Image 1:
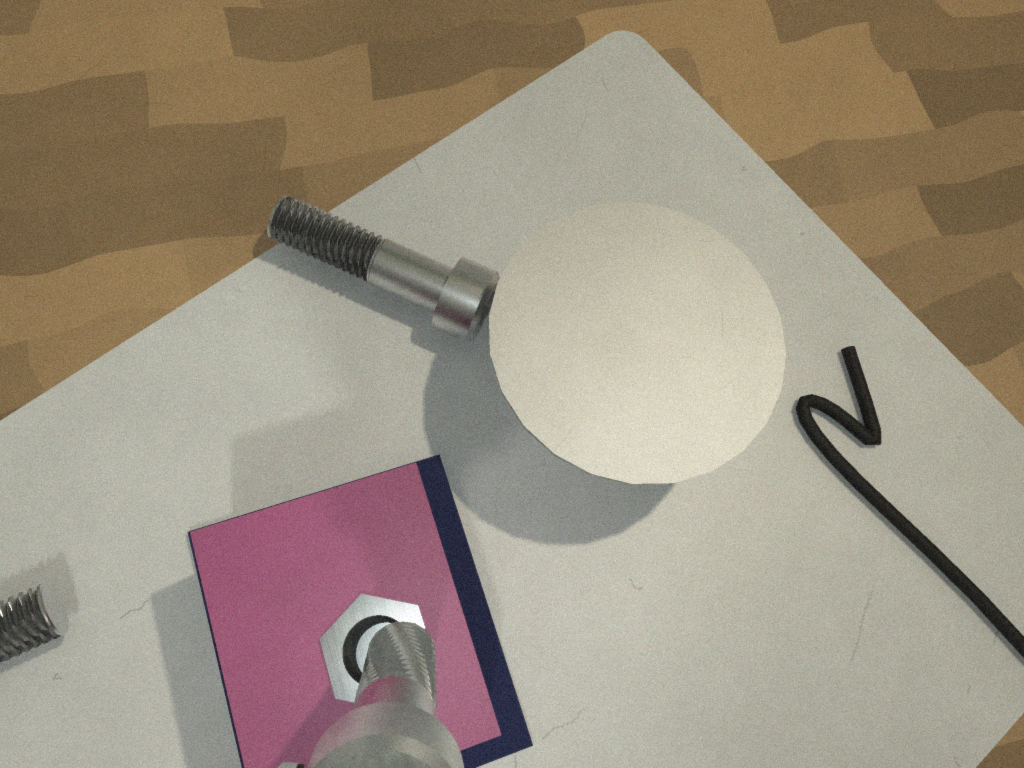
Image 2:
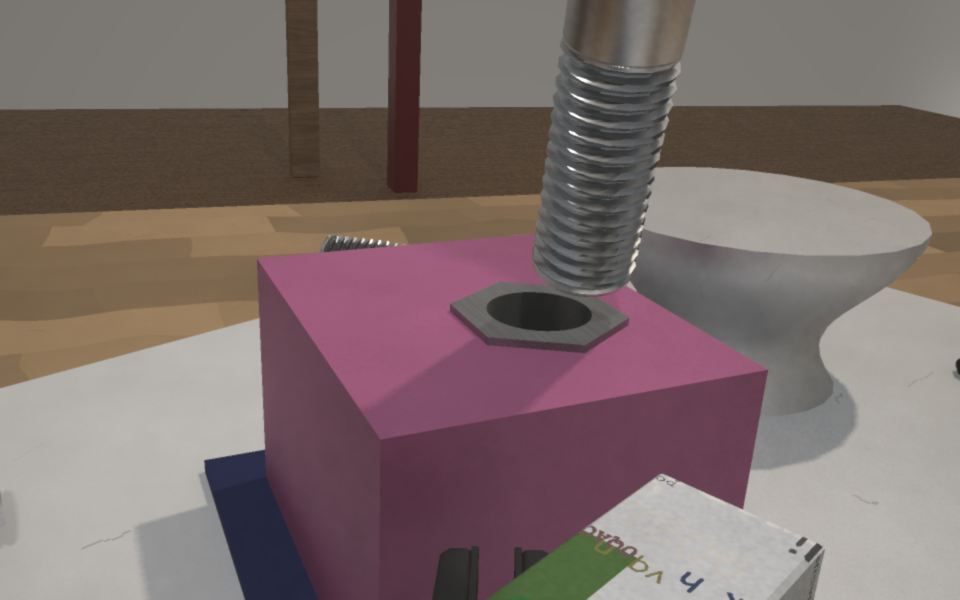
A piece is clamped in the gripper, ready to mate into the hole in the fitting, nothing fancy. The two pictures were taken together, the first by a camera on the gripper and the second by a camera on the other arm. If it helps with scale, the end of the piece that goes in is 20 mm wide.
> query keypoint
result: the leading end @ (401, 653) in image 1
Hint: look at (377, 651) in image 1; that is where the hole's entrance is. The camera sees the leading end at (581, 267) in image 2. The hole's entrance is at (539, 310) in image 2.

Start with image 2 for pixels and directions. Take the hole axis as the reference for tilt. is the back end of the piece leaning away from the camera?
no
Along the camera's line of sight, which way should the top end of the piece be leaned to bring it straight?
Away from the camera
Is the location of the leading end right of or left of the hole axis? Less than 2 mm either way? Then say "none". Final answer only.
right
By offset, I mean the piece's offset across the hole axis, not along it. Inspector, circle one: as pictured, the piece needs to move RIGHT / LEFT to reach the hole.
Left
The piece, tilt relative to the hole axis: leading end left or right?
left
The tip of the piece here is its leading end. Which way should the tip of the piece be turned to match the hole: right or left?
Right
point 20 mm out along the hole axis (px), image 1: (373, 650)
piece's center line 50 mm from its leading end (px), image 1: (392, 725)
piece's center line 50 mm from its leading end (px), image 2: (628, 12)
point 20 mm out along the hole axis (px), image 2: (546, 211)
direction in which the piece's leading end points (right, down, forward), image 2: [-0.07, 0.77, 0.63]
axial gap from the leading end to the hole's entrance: 9 mm
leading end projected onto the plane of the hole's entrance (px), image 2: (577, 312)
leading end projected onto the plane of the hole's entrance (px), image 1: (402, 654)
